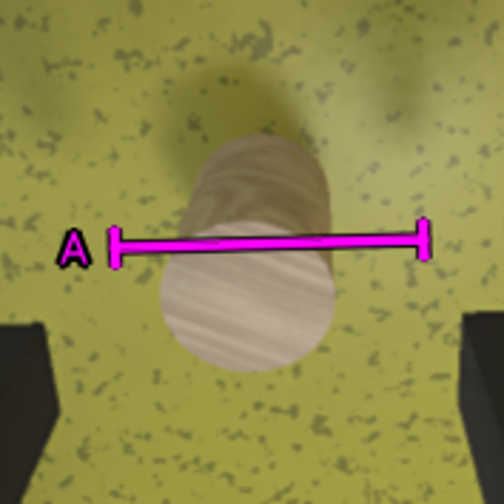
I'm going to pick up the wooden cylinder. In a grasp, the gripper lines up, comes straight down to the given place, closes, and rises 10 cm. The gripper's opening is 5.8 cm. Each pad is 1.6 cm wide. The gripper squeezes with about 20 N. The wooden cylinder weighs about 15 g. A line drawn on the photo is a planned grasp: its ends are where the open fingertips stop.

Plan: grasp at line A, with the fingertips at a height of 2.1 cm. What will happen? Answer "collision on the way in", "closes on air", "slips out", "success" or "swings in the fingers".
success
